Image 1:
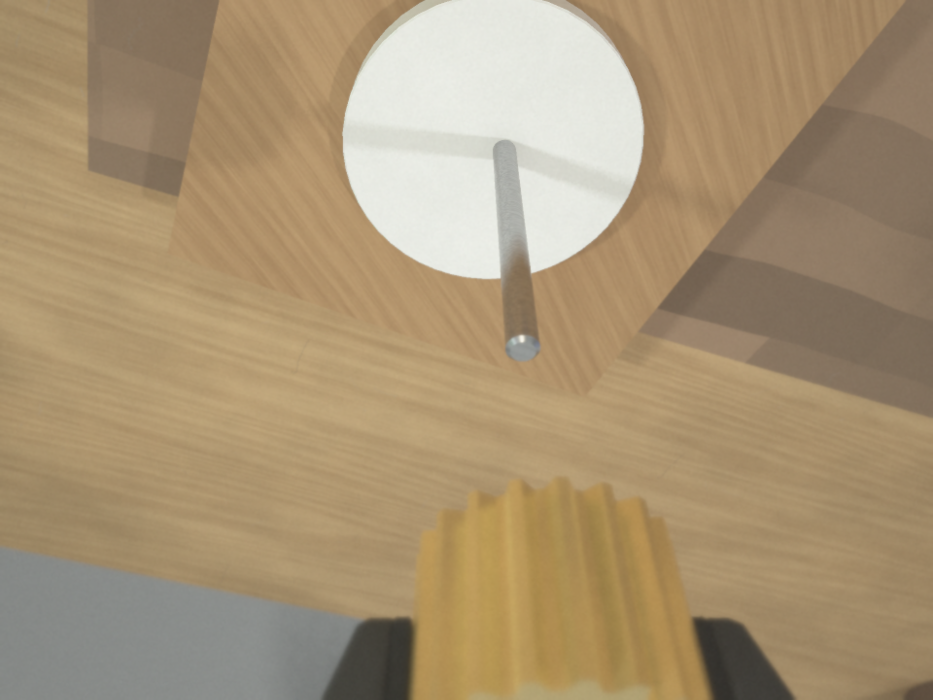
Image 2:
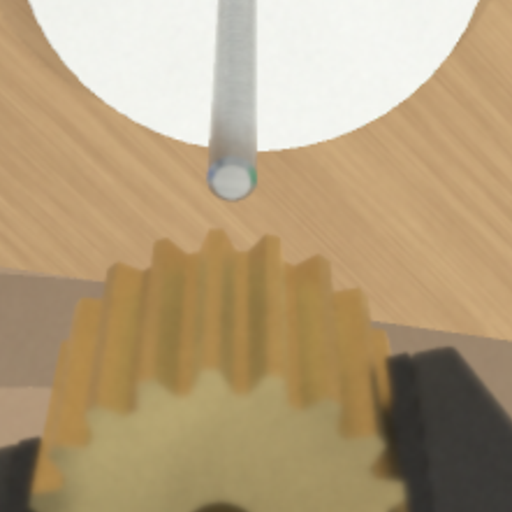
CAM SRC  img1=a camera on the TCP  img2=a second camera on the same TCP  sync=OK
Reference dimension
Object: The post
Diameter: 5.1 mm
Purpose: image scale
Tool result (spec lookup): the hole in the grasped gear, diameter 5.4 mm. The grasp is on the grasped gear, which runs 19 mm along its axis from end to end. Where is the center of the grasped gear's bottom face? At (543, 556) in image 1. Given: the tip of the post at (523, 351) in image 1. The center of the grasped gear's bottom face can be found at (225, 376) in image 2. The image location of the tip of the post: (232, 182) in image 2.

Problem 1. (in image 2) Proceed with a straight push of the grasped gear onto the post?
Yes. It's lined up and straight, so slide it straight on.
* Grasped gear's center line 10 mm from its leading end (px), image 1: (551, 647)
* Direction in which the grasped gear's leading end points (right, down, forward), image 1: [0.00, -0.66, 0.75]
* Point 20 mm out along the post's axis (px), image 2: (228, 288)
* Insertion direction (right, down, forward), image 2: [0.02, -0.38, 0.92]
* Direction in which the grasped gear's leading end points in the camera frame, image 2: [0.02, -0.38, 0.92]
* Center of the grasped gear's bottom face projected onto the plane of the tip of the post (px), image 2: (231, 182)
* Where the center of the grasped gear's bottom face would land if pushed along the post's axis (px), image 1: (523, 351)
